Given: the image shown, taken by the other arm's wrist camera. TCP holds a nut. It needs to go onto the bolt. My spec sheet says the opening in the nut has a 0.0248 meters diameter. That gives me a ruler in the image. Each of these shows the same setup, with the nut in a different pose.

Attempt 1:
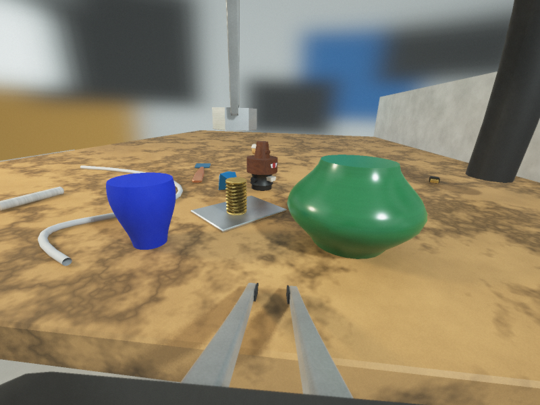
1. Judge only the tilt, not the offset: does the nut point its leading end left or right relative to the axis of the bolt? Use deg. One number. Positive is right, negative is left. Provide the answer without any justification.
0
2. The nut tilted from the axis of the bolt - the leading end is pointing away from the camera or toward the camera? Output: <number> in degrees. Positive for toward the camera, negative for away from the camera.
0
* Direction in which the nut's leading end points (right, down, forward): [-0.03, 0.94, 0.34]

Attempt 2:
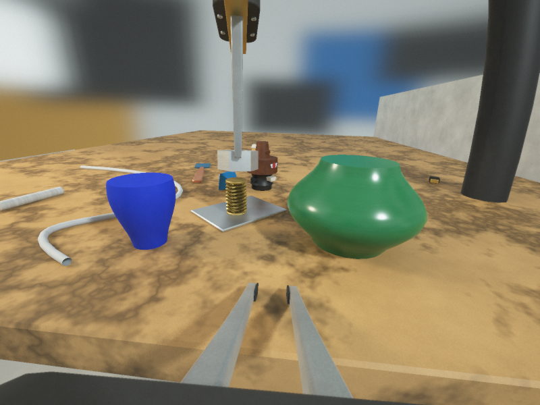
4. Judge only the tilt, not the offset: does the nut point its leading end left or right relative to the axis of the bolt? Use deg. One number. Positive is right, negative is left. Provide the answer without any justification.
0
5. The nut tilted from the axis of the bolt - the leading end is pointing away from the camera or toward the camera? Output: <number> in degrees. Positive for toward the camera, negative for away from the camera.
+6
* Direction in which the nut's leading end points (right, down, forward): [-0.02, 0.97, 0.23]

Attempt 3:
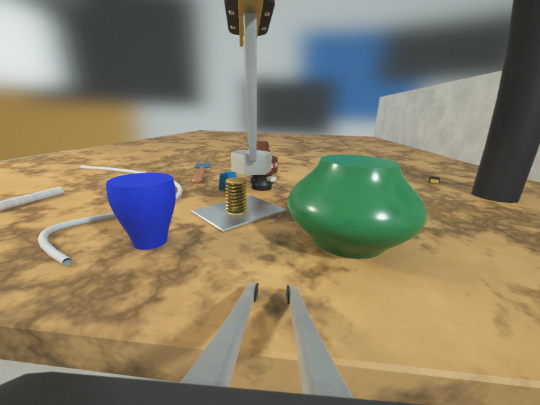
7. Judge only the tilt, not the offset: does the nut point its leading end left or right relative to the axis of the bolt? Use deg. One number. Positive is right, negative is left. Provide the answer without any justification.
0
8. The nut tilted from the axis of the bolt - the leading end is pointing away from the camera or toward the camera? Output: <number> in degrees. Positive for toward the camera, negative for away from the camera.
+1
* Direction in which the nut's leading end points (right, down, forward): [-0.03, 0.95, 0.32]

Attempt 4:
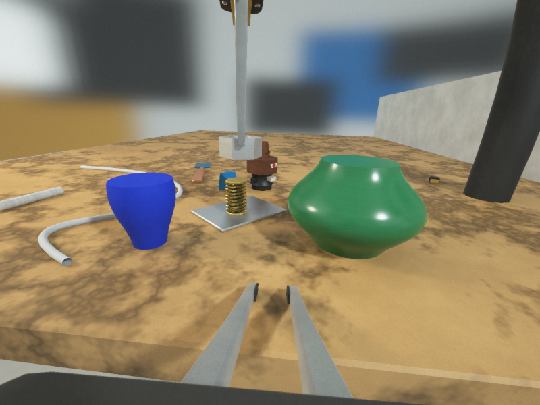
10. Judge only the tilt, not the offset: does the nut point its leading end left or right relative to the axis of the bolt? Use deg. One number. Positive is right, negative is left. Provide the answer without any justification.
0
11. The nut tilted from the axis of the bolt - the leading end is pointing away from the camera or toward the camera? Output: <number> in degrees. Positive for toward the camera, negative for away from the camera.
0
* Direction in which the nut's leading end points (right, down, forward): [-0.03, 0.94, 0.34]

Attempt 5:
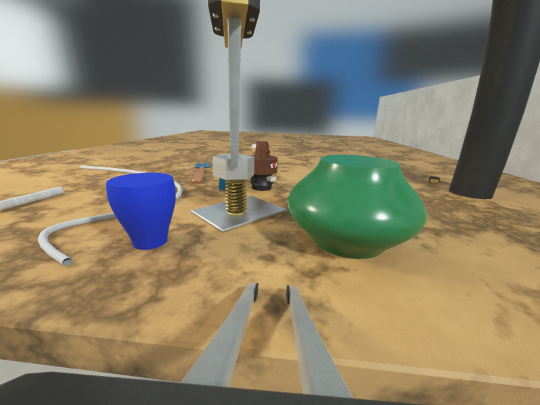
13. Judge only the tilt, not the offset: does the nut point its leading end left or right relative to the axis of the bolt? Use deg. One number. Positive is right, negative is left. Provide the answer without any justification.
-1
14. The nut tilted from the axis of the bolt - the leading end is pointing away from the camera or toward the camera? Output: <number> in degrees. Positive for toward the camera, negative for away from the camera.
+1
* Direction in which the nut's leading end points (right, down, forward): [-0.04, 0.95, 0.32]

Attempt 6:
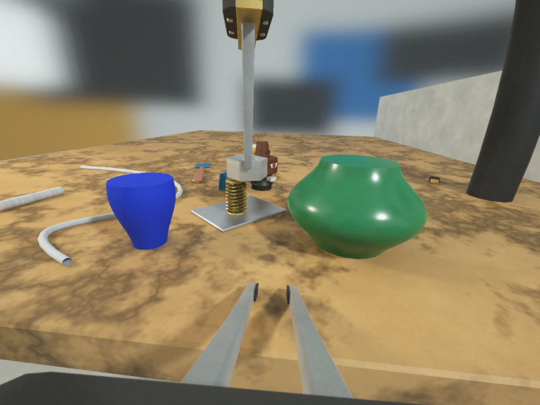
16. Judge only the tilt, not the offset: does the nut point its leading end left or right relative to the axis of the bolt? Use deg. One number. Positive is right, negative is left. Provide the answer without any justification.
0
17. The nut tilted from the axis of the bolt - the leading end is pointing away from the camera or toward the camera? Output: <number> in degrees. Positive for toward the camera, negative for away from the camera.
0
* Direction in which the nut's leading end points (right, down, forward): [-0.03, 0.94, 0.34]

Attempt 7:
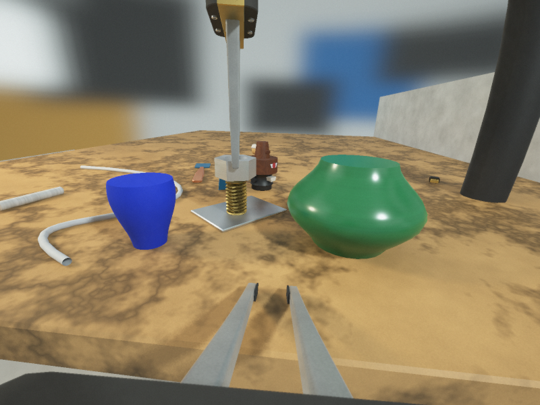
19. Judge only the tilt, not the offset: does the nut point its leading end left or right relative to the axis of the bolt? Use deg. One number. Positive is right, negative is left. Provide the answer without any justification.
0
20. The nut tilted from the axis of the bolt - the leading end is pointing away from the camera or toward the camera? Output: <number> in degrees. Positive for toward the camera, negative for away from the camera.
0
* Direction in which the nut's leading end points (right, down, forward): [-0.03, 0.94, 0.34]

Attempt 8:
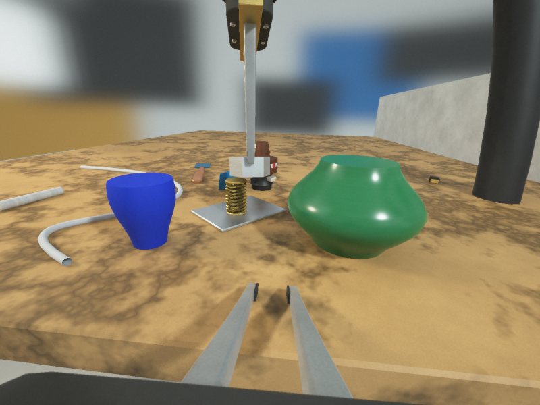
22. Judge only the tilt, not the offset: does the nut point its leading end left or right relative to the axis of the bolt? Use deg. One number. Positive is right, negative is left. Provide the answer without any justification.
+1
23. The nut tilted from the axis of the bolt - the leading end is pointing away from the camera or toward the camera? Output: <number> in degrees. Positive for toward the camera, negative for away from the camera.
+8
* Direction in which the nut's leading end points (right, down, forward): [0.00, 0.98, 0.20]
